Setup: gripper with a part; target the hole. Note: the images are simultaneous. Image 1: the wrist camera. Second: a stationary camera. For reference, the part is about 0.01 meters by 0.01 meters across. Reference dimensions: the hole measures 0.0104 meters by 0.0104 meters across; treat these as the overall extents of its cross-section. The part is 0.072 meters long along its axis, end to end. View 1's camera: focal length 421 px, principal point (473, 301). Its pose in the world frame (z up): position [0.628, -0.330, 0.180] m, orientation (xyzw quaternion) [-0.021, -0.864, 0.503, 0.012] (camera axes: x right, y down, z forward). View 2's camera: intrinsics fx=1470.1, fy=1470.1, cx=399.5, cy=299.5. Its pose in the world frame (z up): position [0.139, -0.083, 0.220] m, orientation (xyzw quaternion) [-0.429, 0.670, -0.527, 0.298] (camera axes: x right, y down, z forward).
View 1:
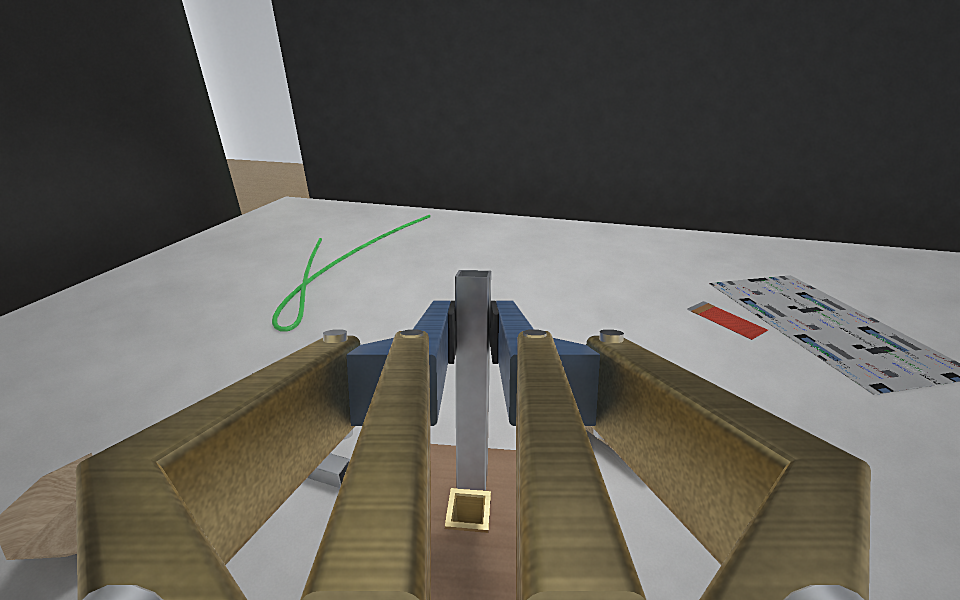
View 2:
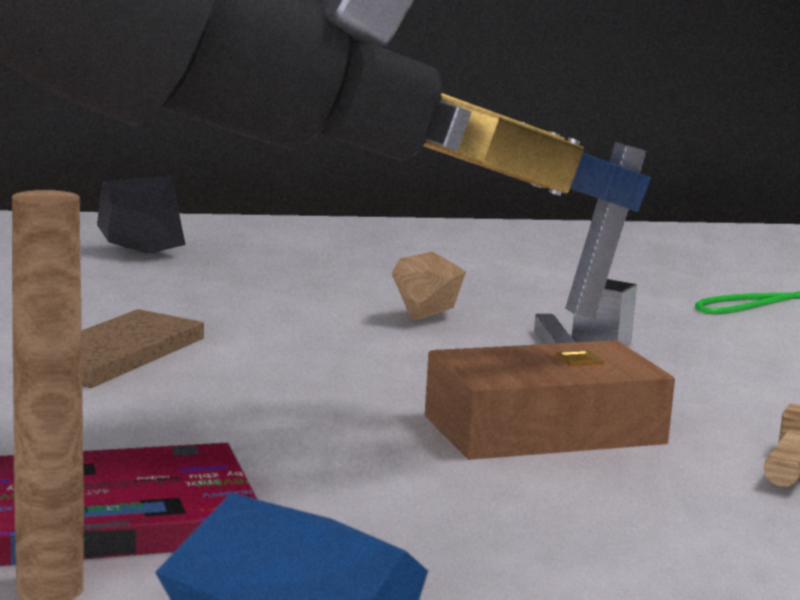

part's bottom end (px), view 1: (472, 479)
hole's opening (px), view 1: (468, 508)
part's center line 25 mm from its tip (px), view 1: (472, 414)
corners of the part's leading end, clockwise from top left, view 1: (459, 468), (487, 470), (485, 490), (455, 488)
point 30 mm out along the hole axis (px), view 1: (468, 451)
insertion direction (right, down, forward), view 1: [0.00, 0.87, 0.49]
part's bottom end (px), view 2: (579, 313)
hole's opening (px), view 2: (579, 356)
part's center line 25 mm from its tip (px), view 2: (597, 256)
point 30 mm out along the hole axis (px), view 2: (585, 287)
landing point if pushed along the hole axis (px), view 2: (575, 357)
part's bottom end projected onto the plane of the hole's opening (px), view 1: (472, 514)
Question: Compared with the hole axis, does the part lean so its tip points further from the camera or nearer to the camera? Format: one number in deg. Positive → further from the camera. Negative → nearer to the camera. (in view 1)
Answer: -13.6
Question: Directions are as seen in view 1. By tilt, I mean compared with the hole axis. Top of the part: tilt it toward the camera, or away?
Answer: Toward
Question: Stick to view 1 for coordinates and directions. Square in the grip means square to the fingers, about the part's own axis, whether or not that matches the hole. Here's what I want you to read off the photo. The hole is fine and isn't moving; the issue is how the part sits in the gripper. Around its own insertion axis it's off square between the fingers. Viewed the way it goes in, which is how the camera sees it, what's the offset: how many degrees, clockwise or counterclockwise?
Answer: 5.4 degrees clockwise
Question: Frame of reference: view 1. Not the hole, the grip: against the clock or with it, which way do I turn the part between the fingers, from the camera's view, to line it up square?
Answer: against
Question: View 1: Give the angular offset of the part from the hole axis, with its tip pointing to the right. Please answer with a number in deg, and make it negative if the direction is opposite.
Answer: -0.5
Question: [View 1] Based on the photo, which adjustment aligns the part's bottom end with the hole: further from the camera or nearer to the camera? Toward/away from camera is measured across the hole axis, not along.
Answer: further
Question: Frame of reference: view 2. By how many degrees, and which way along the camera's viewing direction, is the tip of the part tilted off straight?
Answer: 7.1° toward the camera
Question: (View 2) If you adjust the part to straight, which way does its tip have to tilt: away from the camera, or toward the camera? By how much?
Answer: Away from the camera, 7.1 degrees
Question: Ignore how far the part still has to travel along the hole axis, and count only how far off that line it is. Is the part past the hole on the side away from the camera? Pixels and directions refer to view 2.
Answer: No
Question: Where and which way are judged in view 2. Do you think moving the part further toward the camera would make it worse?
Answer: Yes
